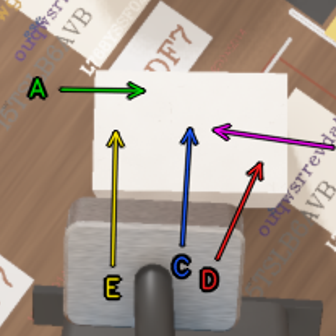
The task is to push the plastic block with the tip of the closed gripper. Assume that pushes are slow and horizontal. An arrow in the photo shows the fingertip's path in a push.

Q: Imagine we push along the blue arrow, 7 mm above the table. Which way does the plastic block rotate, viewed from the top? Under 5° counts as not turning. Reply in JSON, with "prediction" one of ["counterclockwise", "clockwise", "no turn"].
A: {"prediction": "no turn"}
